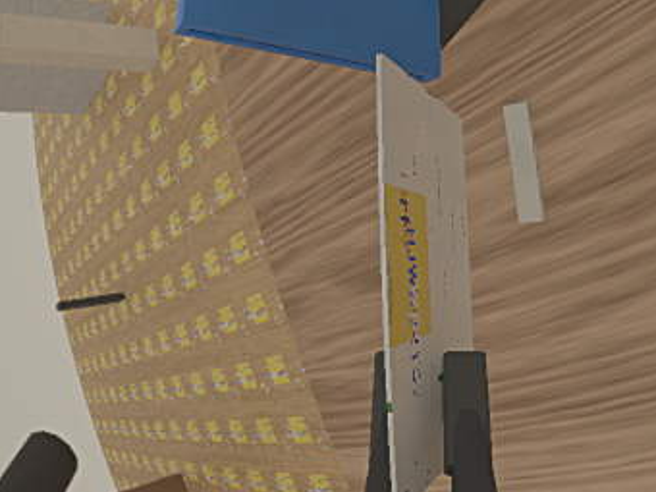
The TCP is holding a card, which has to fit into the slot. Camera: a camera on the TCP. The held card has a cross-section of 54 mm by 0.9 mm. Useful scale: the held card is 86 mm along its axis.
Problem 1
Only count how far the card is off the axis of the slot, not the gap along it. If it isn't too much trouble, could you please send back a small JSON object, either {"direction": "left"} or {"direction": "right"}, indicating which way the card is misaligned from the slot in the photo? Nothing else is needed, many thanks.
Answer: {"direction": "right"}

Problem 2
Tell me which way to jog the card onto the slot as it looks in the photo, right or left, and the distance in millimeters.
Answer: Left, 23.2 millimeters

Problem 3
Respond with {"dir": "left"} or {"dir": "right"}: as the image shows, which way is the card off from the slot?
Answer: {"dir": "right"}

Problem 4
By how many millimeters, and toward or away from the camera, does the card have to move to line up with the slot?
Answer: 16.3 mm toward the camera.

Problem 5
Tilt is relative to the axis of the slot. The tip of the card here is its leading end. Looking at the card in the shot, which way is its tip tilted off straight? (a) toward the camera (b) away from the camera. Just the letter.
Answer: b

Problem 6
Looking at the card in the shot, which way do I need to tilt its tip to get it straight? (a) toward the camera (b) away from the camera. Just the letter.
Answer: a

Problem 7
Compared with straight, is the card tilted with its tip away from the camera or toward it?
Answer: It's tilted with its tip away from the camera.
